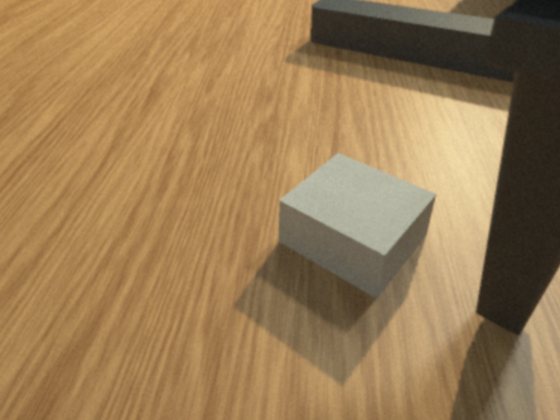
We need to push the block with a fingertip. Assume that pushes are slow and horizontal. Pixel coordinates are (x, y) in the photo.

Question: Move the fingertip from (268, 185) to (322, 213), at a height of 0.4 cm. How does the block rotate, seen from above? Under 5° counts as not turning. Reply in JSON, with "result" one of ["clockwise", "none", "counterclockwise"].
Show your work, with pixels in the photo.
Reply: In the photo, it goes mostly right.
The center of mass is at (355, 218). Projected to the push's height, it's at (354, 228).
The push's line passes through the center of mass.
Pushing right, through the center of mass, slides it with almost no turn.
Answer: {"result": "none"}
